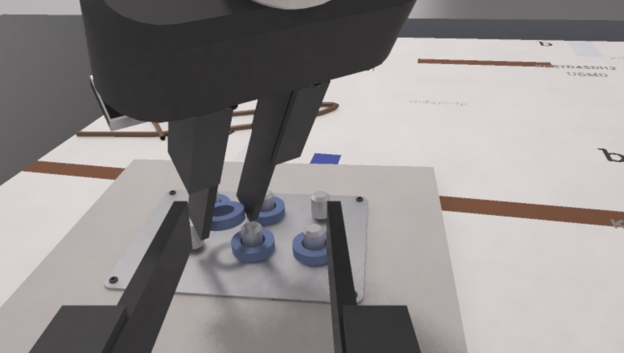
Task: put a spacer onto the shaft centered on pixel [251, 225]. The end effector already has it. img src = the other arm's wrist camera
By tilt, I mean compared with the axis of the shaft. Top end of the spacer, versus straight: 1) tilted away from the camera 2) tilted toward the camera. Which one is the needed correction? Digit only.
2
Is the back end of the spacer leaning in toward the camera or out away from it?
away
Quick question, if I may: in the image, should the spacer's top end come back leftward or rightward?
It should come back 2° rightward.
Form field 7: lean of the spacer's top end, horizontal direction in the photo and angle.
Left, 2°
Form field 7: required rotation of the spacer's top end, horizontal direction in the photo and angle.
Right, 2°
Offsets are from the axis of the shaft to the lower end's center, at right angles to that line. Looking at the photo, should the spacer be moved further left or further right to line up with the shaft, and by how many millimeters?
Further right, 15.0 mm
